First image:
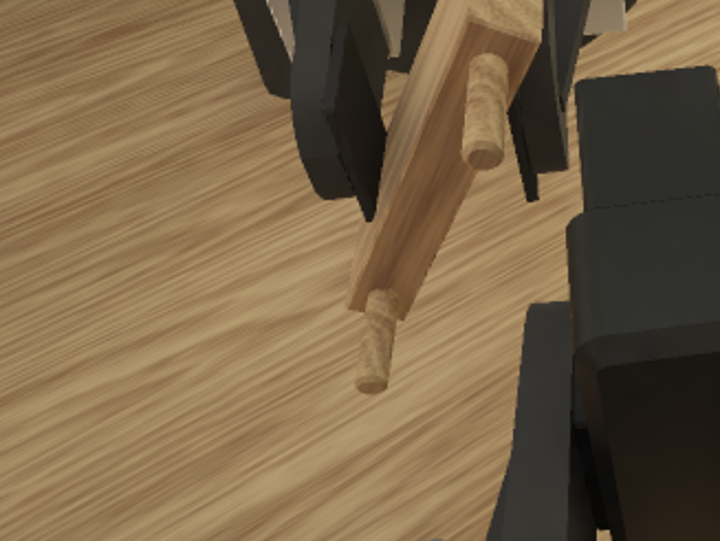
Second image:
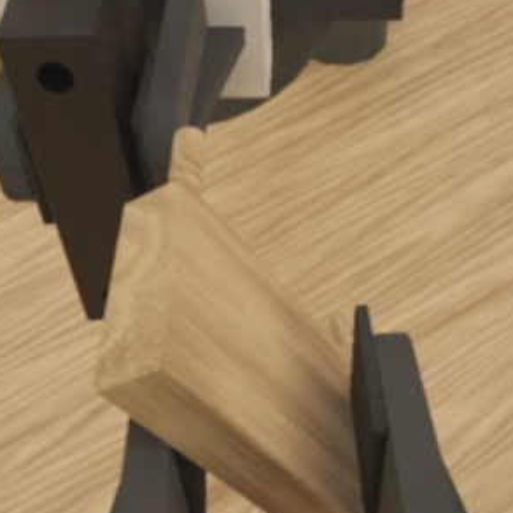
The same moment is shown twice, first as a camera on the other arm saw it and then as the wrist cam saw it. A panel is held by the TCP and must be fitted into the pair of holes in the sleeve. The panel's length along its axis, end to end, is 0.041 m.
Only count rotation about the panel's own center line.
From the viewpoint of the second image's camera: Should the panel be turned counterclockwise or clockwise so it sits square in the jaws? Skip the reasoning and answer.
clockwise
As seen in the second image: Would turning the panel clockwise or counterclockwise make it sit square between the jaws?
clockwise
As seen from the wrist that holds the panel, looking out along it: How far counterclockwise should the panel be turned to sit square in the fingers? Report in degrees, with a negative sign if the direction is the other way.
-29
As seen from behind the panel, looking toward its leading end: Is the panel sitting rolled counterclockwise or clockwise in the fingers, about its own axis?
counterclockwise
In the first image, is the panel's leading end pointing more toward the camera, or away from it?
toward
